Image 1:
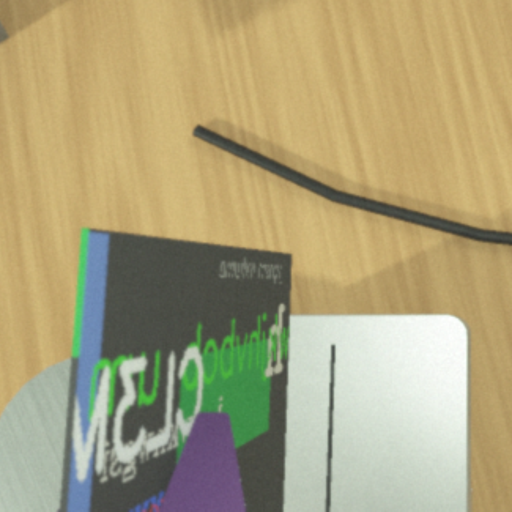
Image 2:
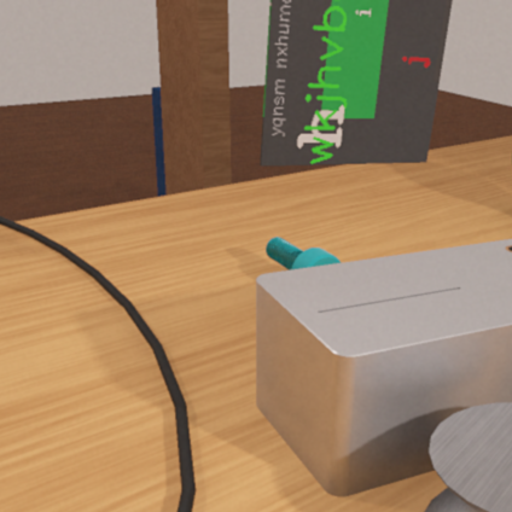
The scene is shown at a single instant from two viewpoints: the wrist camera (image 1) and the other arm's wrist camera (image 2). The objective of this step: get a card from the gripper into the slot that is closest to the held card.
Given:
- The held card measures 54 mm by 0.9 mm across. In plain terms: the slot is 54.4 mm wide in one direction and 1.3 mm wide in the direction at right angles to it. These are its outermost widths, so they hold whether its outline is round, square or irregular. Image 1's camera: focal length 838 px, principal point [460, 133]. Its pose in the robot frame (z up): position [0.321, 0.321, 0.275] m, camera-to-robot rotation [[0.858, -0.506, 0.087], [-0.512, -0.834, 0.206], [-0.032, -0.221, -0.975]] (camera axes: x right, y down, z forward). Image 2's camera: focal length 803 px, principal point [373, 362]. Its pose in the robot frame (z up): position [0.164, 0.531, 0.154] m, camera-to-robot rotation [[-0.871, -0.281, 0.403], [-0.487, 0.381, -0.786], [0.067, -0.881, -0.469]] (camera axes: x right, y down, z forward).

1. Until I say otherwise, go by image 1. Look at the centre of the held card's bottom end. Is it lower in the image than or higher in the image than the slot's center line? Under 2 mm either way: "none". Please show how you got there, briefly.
Tip at [286, 385], slot at [329, 454]
Gap along the axis ≈ 46.1 mm
Pushed straight in, it lands at [327, 372]
Its miss has a component of 81.6 px up in the image
Scale that way ≈ 4.07 px/mm
Offset = 81.6 / 4.07 = 20.0 mm
=> Higher
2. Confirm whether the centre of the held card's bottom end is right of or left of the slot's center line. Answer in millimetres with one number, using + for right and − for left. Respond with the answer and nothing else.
-1.3
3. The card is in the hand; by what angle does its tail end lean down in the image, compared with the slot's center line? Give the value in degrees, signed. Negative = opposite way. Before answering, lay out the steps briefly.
Tip at [286, 385]
50 mm back along its center line: [193, 426]
If it were straight, that would be at [207, 409]
The difference has a component of 17.0 px down in the image
At about 7.1 px/mm, that's 17.0 / 7.1 = 2.4 mm
Its tail end leans asin(2.4 / 50) = 3° that way, so its tip points up in the image
=> 3
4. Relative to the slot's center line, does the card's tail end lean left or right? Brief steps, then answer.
Tip at [286, 385]
50 mm back along its center line: [193, 426]
If it were straight, that would be at [207, 409]
The difference has a component of 12.3 px left
At about 6.68 px/mm, that's 12.3 / 6.68 = 1.8 mm
Its tail end leans asin(1.8 / 50) = 2° that way, so its tip points right
=> Left
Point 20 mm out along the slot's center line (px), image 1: [313, 467]
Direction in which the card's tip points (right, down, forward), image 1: [0.07, 0.17, 0.98]
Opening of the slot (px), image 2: [392, 299]
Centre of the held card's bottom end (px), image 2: [347, 164]
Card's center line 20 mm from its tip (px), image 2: [356, 92]
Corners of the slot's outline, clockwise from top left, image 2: [319, 310], [456, 287], [458, 288], [321, 312]
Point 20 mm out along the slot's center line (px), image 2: [397, 241]
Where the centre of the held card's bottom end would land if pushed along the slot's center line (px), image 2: [340, 310]
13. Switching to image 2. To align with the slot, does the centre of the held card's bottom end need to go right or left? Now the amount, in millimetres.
16.5 mm right
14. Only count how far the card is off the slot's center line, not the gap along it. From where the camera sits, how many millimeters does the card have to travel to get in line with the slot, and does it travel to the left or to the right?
16.5 mm, to the right
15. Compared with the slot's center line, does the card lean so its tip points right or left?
Left
